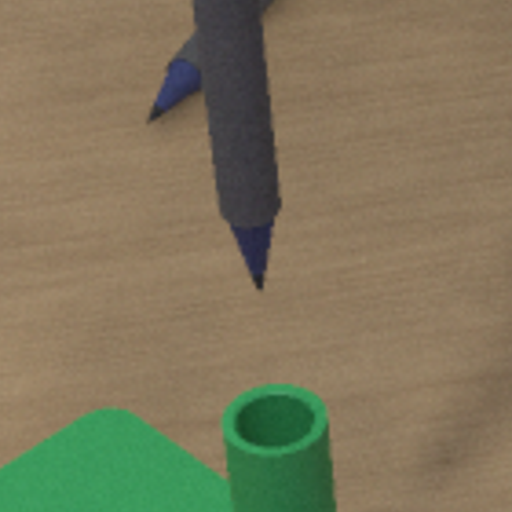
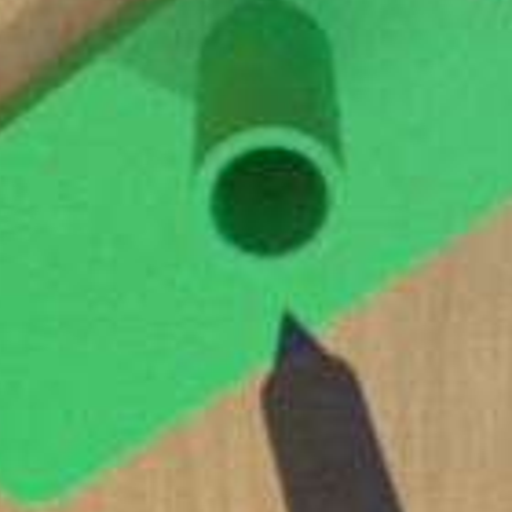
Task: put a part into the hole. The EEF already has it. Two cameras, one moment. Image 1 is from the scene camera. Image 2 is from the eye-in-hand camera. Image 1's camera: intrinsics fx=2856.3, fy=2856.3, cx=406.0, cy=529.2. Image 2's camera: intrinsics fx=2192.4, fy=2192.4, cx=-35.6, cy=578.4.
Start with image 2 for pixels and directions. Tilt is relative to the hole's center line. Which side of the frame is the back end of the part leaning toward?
Right
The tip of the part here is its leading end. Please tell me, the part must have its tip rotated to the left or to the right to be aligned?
To the right.
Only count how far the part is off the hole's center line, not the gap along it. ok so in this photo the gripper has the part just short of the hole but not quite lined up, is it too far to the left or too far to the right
too far to the right
